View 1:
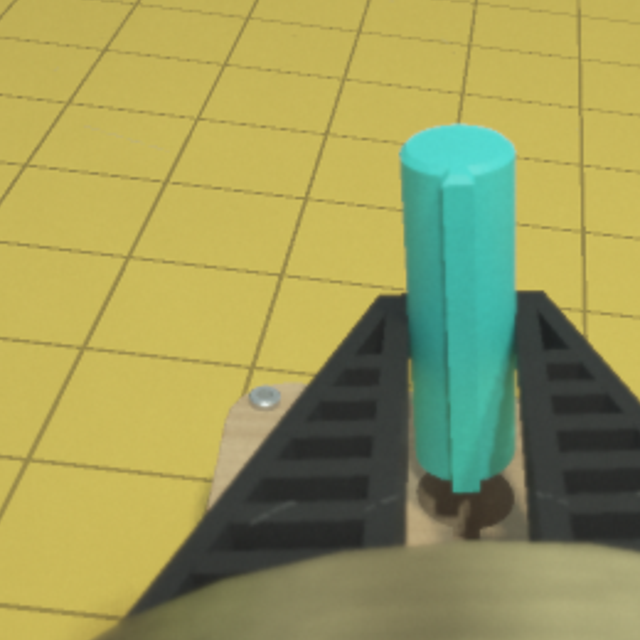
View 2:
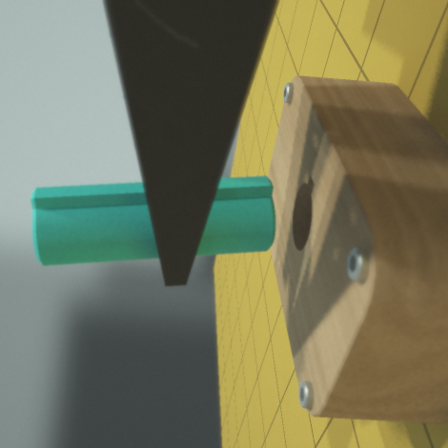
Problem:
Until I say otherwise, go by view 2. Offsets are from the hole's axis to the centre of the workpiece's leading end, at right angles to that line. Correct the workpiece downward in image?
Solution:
No

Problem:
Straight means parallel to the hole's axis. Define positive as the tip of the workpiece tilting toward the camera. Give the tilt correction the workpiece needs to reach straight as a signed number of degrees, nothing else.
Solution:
3

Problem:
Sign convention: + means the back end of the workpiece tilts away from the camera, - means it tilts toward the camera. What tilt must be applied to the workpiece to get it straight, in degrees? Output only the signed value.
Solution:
+3

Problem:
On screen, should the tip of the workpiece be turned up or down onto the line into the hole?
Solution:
down
